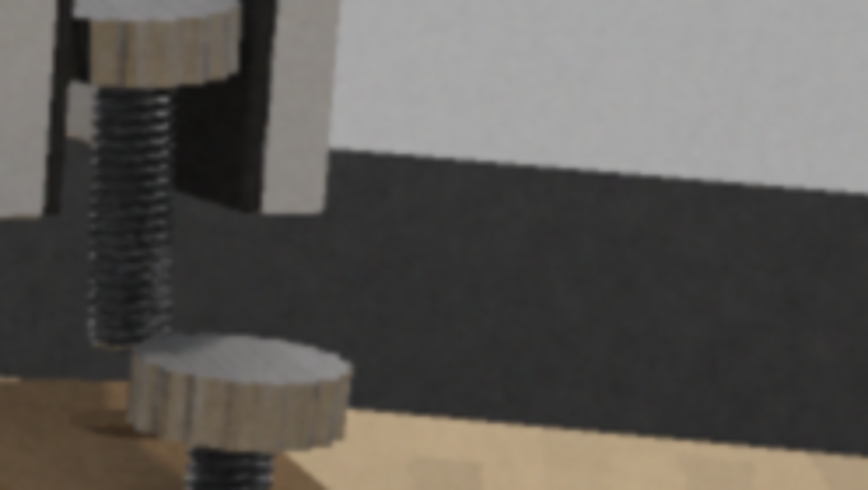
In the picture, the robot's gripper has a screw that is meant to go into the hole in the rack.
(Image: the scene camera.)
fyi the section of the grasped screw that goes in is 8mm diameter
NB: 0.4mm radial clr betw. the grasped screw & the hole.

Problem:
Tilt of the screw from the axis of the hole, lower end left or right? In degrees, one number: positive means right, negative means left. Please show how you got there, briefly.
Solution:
Lower end at [128, 341]
30 mm back along its center line: [136, 23]
If it were straight, that would be at [159, 21]
The difference has a component of 23.3 px left
At about 10.97 px/mm, that's 23.3 / 10.97 = 2.1 mm
Its tail end leans asin(2.1 / 30) = 4° that way, so its lower end points right
So: +4
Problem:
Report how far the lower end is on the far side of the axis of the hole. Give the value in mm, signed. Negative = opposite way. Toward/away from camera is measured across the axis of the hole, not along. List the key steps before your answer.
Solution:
Lower end at [128, 341], hole at [129, 424]
Gap along the axis ≈ 8.2 mm
Pushed straight in, it lands at [120, 426]
Its miss has a component of 2.6 px closer to the camera
Scale that way ≈ 2.43 px/mm
Offset = 2.6 / 2.43 = 1.1 mm
So: -1.1
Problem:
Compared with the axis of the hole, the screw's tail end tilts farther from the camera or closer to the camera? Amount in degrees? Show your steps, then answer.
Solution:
Lower end at [128, 341]
30 mm back along its center line: [136, 23]
If it were straight, that would be at [159, 21]
The difference has a component of 2.6 px closer to the camera
At about 1.61 px/mm, that's 2.6 / 1.61 = 1.6 mm
Its tail end leans asin(1.6 / 30) = 3° that way, so its lower end points farther from the camera
So: closer, 3 degrees
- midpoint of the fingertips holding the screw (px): [161, 103]
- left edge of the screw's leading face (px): [87, 340]
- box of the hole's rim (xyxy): [83, 413, 175, 435]
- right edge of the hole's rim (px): [176, 428]
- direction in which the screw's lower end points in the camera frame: [0.02, 0.93, 0.36]
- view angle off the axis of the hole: 77 degrees
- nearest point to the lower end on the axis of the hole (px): [137, 339]
